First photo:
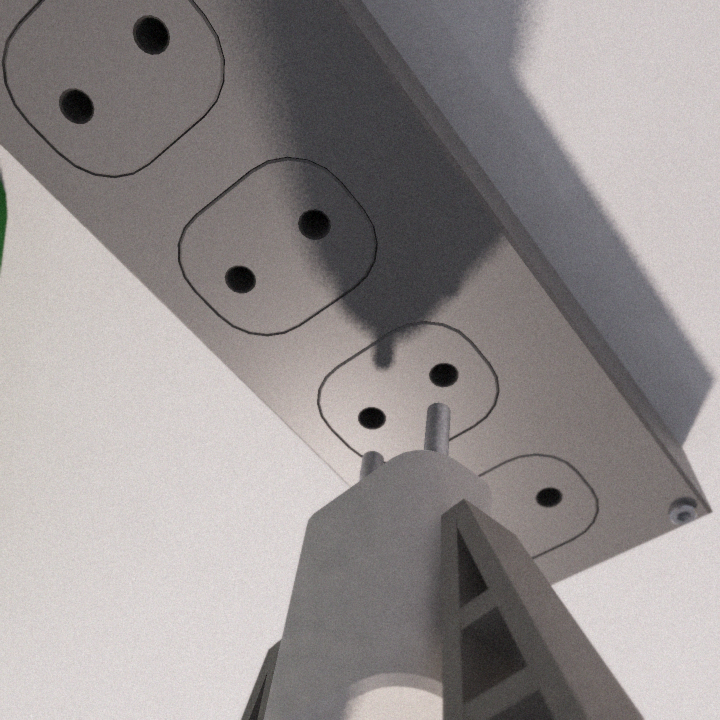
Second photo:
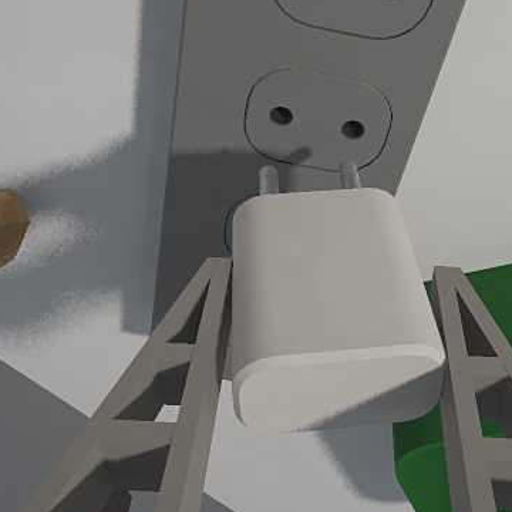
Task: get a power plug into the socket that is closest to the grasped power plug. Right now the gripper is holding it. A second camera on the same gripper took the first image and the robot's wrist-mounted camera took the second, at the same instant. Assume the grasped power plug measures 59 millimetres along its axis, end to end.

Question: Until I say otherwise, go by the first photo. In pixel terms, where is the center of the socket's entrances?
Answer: [407, 397]
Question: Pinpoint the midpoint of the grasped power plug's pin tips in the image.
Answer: [405, 433]
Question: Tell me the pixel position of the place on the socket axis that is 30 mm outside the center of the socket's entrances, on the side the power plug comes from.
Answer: [407, 493]
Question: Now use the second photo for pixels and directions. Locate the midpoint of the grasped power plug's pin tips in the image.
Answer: [307, 168]
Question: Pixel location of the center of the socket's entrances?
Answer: [317, 123]
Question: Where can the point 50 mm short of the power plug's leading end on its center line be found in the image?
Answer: [335, 348]
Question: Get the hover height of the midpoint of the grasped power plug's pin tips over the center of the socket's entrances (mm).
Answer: 15.9 mm
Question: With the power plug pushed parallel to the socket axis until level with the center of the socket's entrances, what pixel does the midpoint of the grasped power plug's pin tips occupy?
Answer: [310, 129]
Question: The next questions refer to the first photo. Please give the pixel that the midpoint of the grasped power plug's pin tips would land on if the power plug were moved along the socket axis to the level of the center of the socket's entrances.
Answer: [405, 387]
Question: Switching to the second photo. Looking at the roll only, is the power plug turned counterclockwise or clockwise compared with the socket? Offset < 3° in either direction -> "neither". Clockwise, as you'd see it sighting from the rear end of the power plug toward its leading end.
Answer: counterclockwise
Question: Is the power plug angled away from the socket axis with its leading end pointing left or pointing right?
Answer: left
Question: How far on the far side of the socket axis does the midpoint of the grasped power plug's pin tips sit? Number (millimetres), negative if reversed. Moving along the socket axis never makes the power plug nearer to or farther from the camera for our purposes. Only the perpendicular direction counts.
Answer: 2.1
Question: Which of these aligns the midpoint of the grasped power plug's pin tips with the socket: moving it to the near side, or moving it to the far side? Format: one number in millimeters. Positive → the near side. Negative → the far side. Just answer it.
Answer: 2.1
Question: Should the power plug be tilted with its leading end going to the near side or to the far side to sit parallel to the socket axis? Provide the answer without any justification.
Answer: near side
